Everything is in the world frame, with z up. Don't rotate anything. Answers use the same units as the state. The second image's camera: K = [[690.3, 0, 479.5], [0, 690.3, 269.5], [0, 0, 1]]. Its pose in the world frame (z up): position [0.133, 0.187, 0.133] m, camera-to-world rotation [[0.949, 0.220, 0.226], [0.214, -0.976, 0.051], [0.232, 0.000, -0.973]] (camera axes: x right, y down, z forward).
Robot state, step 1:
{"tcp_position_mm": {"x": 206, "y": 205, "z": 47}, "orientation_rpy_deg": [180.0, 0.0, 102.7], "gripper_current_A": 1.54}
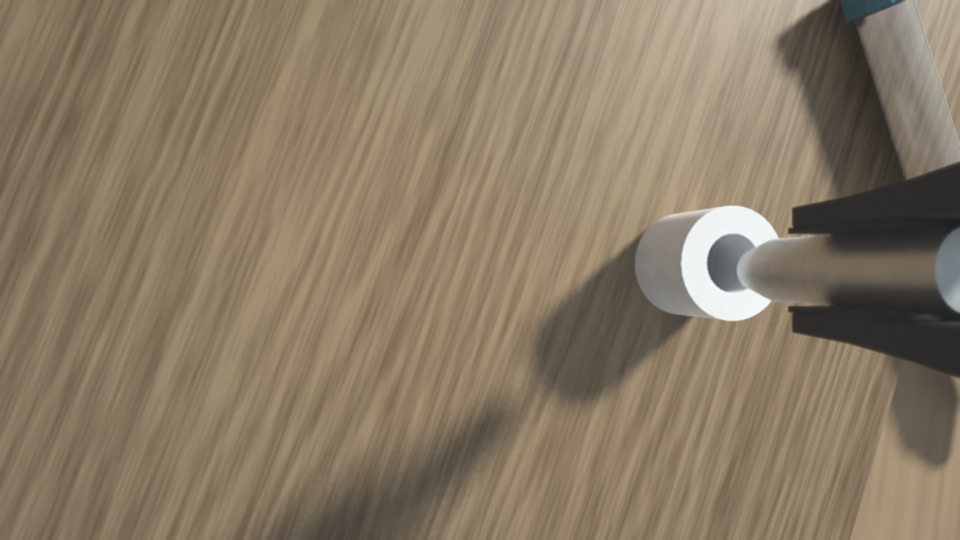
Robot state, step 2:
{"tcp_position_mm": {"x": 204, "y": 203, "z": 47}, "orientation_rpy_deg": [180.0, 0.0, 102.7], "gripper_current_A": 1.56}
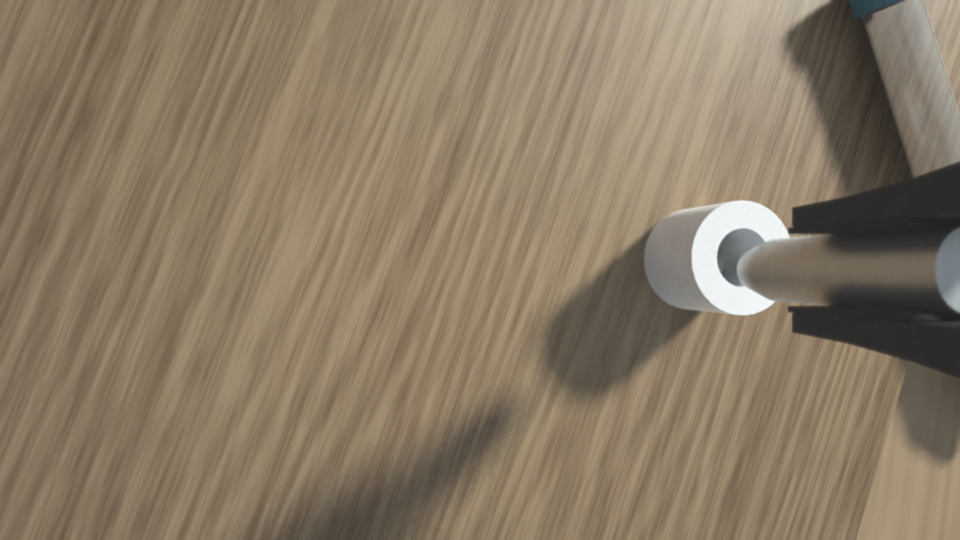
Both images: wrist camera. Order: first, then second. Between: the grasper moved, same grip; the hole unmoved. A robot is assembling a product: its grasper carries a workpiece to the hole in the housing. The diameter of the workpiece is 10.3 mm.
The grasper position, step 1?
{"x": 206, "y": 205, "z": 47}

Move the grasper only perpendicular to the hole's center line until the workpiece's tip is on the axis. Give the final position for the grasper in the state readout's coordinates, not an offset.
{"x": 208, "y": 206, "z": 47}
